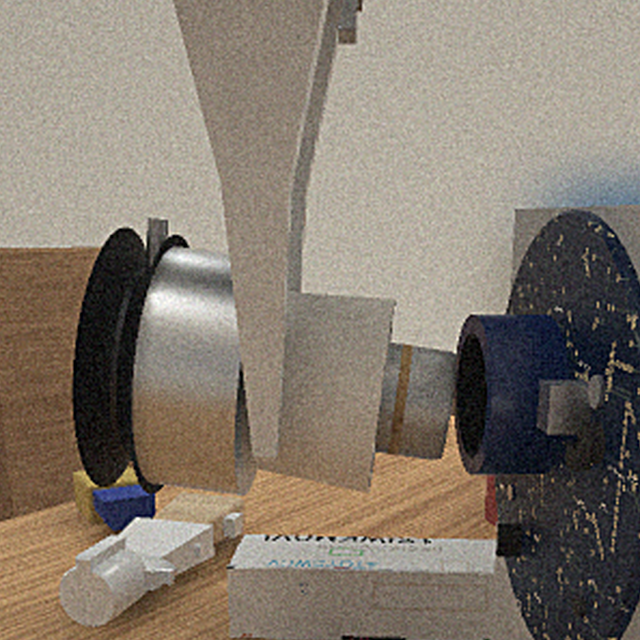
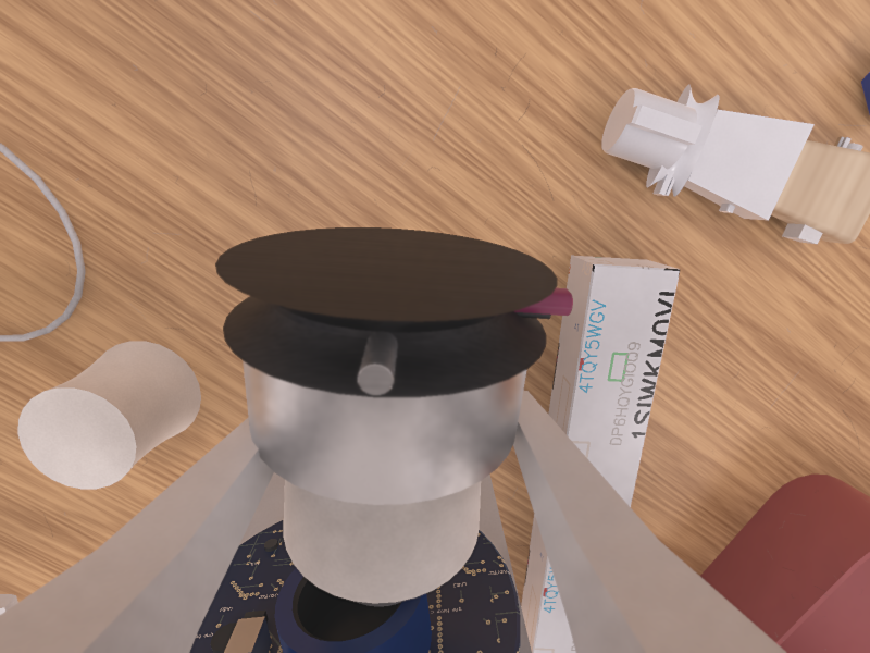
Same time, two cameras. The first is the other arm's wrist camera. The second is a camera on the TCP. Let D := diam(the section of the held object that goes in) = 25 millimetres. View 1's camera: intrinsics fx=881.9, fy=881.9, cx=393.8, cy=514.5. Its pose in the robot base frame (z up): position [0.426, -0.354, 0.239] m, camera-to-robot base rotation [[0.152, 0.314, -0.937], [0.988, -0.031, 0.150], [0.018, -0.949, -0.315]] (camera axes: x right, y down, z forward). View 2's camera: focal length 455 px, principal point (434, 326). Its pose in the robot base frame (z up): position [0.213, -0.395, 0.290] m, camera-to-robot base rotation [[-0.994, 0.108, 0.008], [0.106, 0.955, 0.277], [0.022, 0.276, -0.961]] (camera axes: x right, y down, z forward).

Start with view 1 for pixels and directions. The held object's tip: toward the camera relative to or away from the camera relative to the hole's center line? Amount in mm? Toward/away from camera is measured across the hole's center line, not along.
away, 8.1 mm
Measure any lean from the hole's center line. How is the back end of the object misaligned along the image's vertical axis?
Tilted up
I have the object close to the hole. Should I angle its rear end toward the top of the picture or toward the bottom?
Bottom
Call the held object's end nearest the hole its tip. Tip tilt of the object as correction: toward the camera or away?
As correction, the tip should be tilted 9° away from the camera.
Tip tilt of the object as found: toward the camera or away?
As found, the tip is tilted 9° toward the camera.
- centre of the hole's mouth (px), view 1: (470, 395)
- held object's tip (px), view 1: (448, 407)
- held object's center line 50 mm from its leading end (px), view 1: (229, 376)
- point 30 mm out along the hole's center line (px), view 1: (333, 397)
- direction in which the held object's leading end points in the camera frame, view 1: [0.99, 0.14, 0.02]
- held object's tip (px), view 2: (381, 560)
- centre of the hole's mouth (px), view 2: (351, 587)
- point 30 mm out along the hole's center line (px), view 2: (329, 478)
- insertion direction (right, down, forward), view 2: [0.11, 0.96, 0.28]
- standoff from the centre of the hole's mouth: 3.3 mm
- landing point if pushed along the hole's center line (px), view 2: (383, 571)
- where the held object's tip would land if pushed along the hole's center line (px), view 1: (462, 406)
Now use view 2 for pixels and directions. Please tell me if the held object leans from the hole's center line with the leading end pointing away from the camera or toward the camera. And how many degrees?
away, 9°
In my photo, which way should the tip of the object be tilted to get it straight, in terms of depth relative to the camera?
Toward the camera
